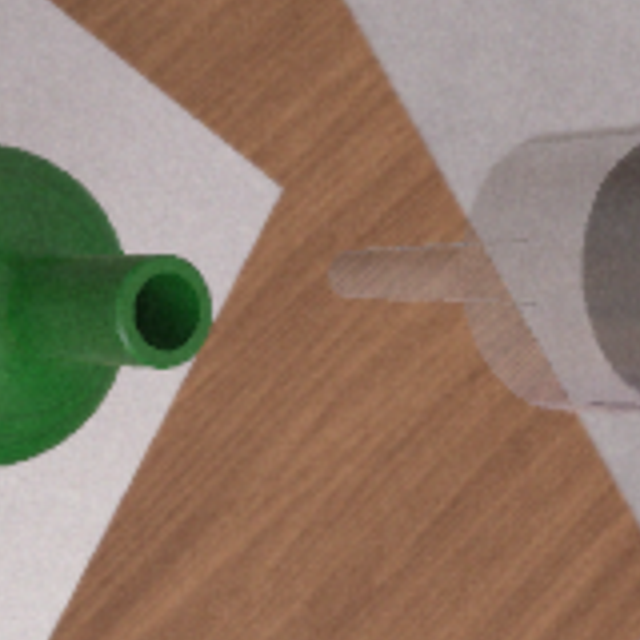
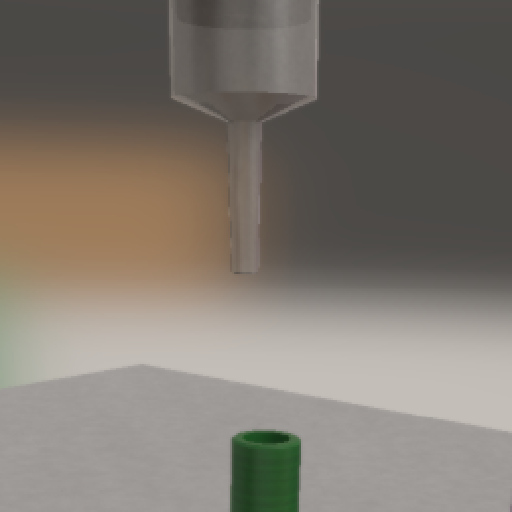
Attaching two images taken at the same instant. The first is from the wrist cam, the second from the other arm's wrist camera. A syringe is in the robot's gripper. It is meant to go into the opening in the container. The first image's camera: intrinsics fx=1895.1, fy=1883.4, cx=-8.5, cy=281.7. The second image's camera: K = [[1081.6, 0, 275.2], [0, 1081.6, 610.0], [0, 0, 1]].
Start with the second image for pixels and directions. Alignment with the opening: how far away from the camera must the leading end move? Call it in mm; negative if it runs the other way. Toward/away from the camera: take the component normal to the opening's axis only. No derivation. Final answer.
-1

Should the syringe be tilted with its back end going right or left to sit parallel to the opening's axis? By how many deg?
1.2° right

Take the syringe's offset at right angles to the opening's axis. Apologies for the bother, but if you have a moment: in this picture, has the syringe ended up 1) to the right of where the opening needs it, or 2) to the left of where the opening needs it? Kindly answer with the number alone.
2

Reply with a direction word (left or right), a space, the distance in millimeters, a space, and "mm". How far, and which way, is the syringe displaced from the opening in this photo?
left 4 mm

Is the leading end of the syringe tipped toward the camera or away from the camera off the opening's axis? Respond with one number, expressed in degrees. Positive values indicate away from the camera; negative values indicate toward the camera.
-2.3

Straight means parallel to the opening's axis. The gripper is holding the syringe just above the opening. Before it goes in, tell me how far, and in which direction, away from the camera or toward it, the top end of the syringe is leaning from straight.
2.3 degrees, away from the camera
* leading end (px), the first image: x=346, y=274
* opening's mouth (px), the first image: x=167, y=311
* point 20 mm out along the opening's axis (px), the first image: x=298, y=315
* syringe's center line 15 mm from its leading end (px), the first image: x=479, y=272
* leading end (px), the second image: x=245, y=272
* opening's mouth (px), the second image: x=266, y=437
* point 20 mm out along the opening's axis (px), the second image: x=270, y=305
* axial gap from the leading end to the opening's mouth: 24 mm
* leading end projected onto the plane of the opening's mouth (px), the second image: x=242, y=436
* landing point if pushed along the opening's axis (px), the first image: x=180, y=274
